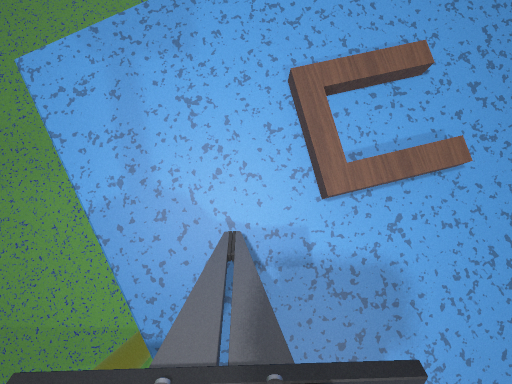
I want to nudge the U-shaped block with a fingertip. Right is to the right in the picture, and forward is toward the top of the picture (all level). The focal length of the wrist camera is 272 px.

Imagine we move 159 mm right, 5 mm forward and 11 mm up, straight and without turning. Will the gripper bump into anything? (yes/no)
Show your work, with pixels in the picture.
Path of the gripper's tip: [232, 234] to [505, 225]
Height above the table: 9 mm to 19 mm
Nothing is in the way.
Answer: no
